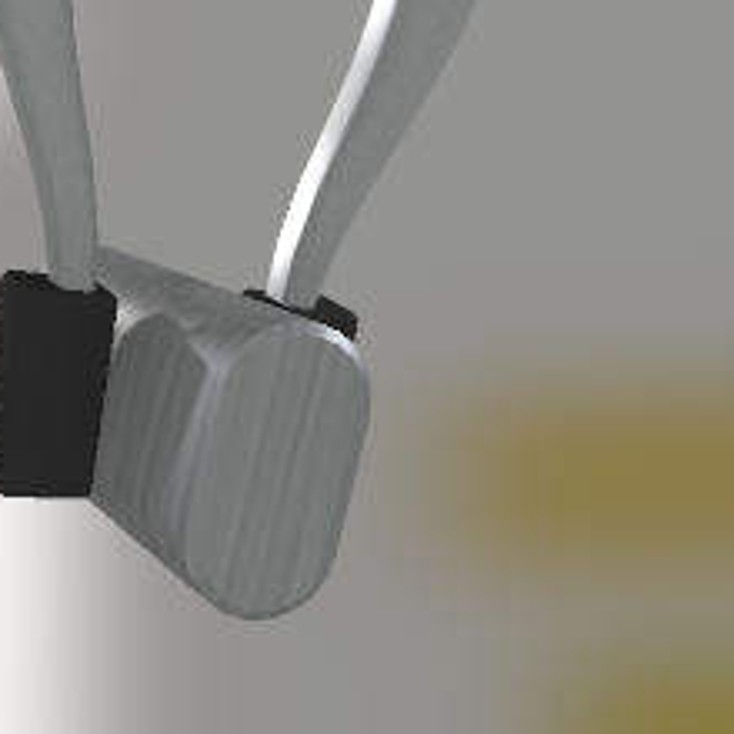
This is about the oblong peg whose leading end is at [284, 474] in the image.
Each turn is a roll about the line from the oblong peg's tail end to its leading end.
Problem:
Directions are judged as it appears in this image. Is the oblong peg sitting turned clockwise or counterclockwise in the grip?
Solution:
clockwise
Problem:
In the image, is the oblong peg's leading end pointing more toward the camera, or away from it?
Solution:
toward
